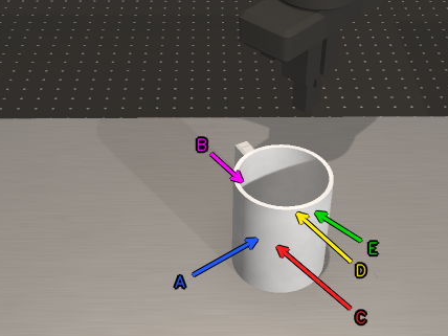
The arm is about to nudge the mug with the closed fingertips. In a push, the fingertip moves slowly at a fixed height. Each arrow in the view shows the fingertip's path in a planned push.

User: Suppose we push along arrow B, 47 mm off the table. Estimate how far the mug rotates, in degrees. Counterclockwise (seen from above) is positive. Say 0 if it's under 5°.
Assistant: 0
